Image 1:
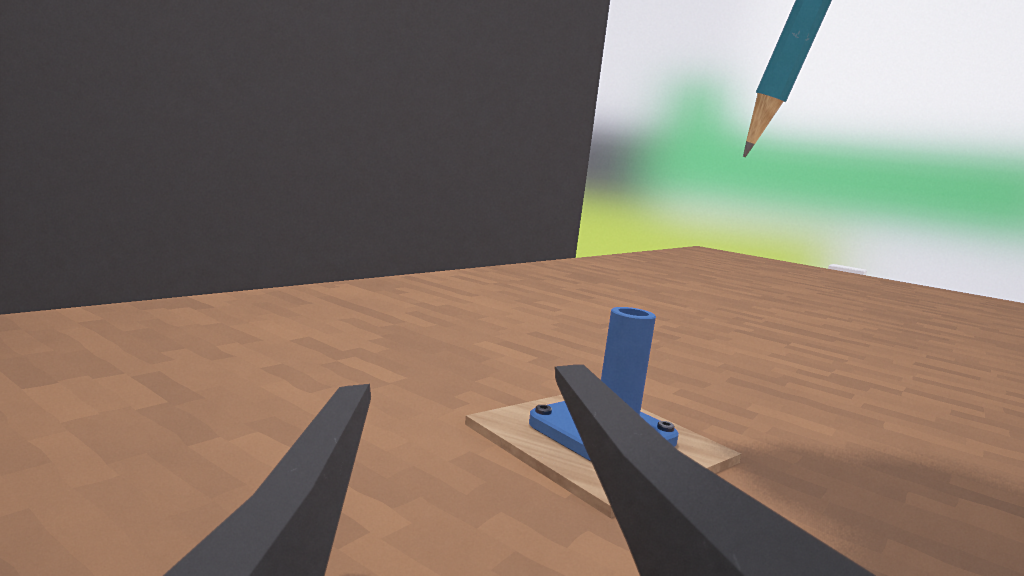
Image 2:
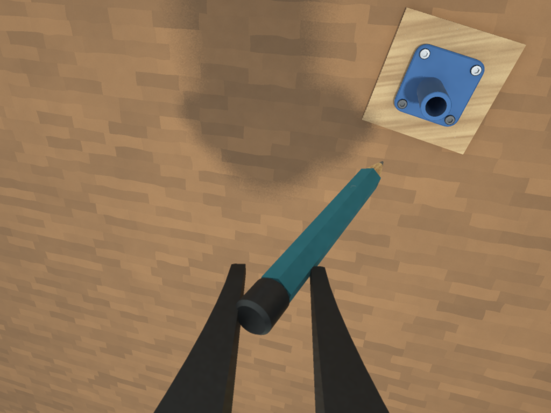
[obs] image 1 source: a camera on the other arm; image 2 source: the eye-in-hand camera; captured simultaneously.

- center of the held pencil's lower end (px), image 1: [744, 157]
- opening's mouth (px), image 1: [633, 312]
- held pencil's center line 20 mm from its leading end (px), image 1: [770, 98]
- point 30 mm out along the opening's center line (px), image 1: [646, 230]
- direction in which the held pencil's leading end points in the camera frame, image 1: [-0.31, 0.89, 0.33]
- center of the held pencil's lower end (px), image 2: [382, 162]
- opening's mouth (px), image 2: [435, 106]
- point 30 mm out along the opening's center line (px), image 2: [441, 122]
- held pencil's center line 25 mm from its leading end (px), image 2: [365, 182]
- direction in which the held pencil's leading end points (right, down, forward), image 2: [0.49, -0.42, 0.76]
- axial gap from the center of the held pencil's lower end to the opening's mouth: 59 mm
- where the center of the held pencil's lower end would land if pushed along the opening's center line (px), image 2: [385, 124]
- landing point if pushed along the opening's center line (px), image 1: [713, 323]

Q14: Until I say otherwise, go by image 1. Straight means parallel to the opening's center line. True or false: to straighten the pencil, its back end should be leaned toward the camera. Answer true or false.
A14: false

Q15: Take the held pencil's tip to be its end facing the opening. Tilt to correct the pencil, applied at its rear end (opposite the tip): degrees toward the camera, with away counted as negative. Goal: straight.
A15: -4.9°

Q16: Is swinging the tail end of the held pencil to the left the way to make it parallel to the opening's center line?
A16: yes

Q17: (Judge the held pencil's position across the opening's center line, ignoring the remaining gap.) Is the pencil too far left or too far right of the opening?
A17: right

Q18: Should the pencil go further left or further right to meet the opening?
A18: left

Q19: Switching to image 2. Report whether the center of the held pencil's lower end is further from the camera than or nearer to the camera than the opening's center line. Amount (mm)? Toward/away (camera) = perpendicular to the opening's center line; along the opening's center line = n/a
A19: 5 mm further

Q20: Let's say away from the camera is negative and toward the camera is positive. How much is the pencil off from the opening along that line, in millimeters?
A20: -5 mm
